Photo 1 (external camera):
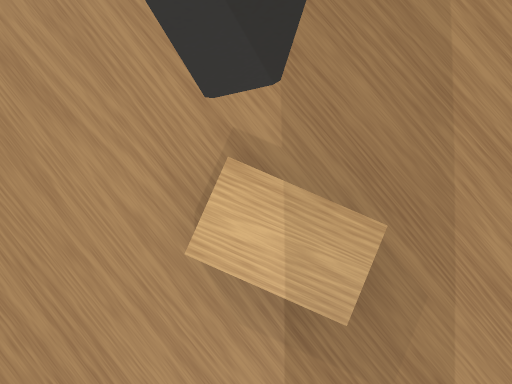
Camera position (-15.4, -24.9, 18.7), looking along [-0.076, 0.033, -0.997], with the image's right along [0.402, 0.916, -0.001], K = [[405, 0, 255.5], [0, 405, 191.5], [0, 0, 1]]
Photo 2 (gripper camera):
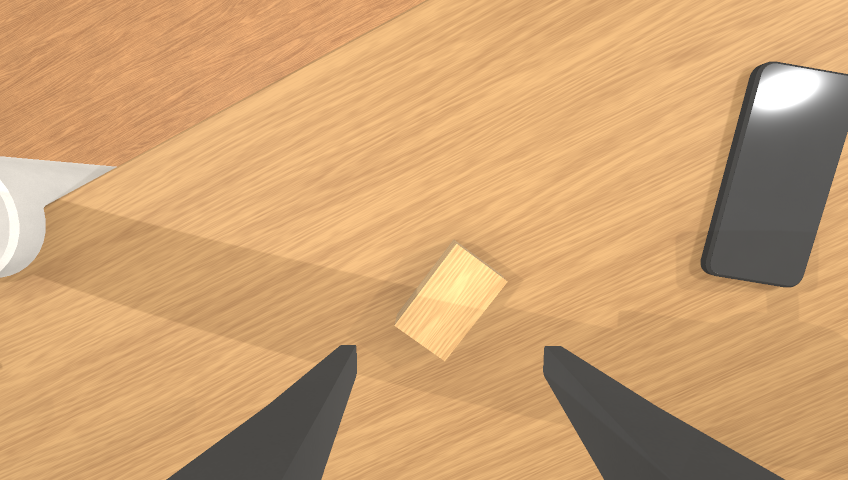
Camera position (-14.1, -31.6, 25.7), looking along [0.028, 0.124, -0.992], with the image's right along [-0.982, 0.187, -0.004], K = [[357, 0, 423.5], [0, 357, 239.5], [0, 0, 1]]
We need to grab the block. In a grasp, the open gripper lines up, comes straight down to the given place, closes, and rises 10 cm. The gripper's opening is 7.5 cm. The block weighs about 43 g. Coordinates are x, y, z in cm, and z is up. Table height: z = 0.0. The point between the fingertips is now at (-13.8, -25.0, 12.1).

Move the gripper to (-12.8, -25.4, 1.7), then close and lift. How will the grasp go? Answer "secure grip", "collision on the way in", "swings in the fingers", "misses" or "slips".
collision on the way in

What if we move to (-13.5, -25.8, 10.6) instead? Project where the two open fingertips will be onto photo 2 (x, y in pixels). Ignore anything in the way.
(352, 325) and (522, 326)

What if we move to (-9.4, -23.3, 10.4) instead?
(278, 391) and (441, 391)

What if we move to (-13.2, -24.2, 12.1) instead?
(344, 379) and (530, 380)

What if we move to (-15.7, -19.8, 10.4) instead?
(425, 437) and (586, 438)

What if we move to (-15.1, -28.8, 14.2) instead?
(359, 273) and (586, 273)

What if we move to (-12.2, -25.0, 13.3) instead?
(307, 380) and (508, 381)

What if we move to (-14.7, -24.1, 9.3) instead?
(390, 345) and (544, 346)
